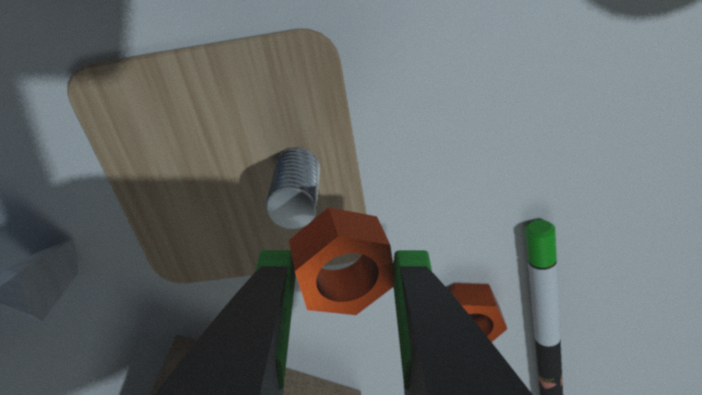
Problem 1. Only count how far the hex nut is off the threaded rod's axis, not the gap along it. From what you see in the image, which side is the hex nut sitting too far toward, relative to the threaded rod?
The right

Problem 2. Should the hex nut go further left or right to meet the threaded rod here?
left

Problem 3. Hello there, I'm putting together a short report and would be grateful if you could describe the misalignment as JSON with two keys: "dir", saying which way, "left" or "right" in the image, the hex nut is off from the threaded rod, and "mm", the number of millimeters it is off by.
{"dir": "right", "mm": 11.1}

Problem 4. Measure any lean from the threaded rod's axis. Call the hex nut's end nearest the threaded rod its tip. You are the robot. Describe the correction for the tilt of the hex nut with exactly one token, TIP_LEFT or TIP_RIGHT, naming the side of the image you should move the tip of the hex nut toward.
TIP_RIGHT

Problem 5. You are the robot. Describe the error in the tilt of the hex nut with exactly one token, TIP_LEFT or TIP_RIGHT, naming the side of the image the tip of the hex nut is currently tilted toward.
TIP_LEFT

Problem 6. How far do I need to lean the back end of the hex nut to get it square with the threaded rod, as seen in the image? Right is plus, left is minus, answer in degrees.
-12°

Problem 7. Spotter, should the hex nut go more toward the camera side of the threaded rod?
Yes
